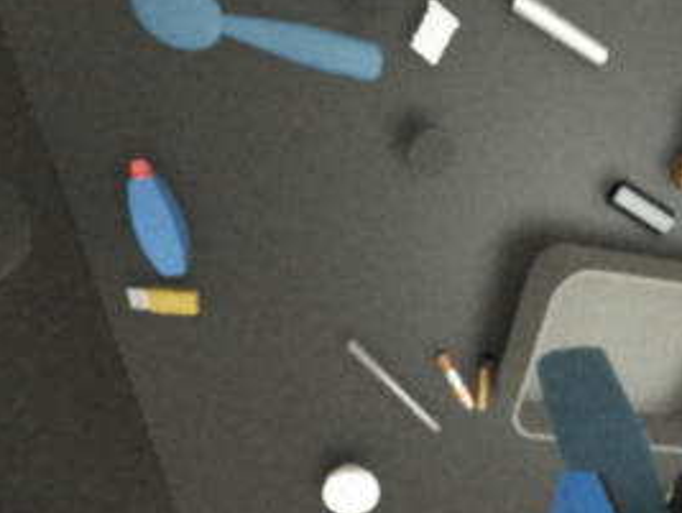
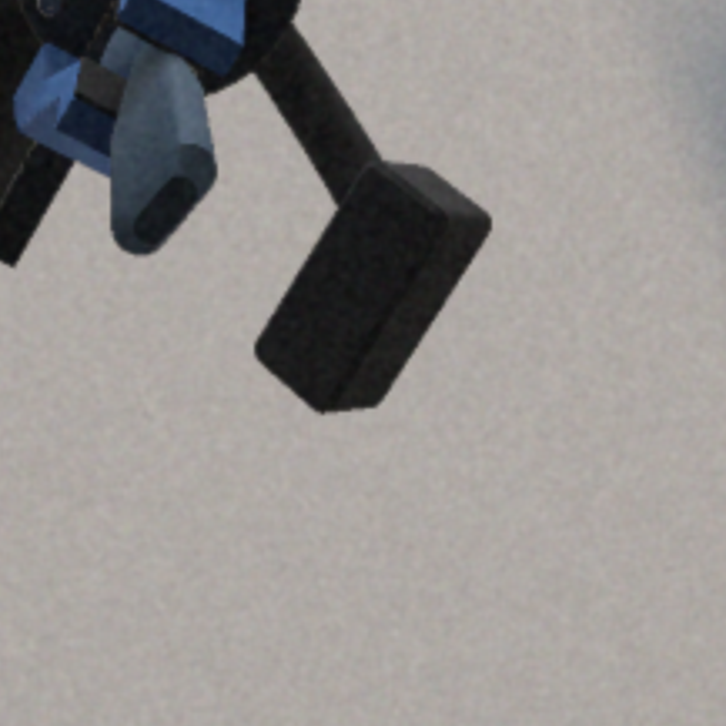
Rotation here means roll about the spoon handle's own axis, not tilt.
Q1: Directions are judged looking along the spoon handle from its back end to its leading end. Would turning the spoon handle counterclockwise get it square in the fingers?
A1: No
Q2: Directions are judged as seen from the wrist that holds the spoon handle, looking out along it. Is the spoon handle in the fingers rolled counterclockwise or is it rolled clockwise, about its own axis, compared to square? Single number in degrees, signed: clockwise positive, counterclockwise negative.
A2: -10
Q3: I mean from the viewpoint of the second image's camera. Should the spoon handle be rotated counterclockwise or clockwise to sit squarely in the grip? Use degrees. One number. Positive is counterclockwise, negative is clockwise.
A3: 10
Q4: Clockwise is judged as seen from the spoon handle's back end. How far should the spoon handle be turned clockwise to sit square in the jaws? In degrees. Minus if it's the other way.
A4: 10
